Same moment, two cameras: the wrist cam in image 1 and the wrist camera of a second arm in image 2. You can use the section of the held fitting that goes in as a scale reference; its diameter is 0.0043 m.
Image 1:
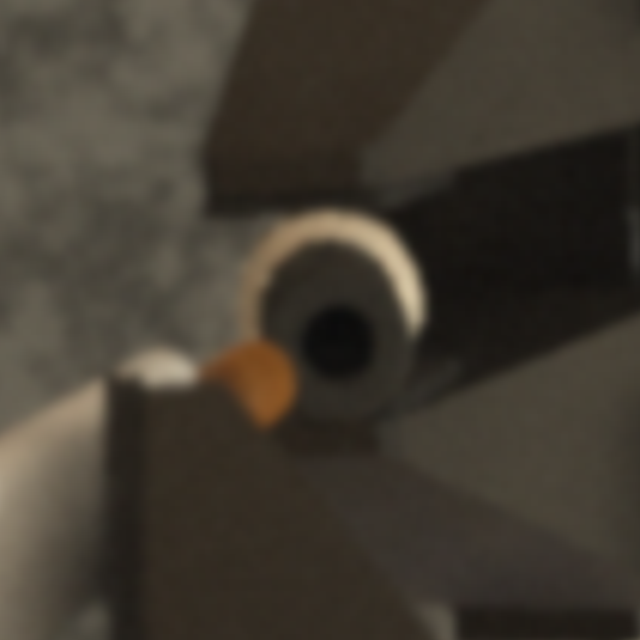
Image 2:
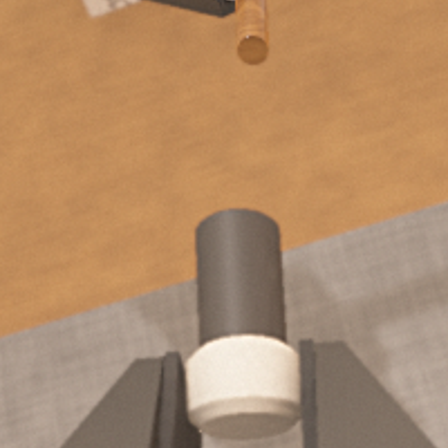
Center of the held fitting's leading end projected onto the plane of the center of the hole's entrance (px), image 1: (255, 310)
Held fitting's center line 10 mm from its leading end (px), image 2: (251, 5)

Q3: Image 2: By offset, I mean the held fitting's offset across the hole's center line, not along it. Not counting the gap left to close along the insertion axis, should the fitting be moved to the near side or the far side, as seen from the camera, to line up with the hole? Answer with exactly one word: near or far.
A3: near

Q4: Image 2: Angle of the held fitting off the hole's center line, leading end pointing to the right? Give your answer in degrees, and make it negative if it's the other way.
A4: -1
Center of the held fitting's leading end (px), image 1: (255, 381)
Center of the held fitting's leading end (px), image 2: (252, 50)
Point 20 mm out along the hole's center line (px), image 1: (349, 395)

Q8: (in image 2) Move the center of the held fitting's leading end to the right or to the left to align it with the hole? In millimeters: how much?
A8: Left, 3.1 mm

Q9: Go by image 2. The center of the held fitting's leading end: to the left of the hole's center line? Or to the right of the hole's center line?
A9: Right
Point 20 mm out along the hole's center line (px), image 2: (230, 81)
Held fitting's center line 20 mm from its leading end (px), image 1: (130, 467)

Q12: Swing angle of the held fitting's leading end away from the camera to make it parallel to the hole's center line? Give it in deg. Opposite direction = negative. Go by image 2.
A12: 16

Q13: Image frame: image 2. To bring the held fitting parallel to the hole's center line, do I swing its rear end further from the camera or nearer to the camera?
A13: Nearer
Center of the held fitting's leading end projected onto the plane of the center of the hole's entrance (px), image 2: (264, 249)
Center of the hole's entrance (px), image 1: (336, 343)
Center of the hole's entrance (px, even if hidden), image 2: (237, 229)

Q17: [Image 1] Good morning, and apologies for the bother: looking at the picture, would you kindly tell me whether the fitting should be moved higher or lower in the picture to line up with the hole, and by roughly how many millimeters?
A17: Lower, by 2.0 mm
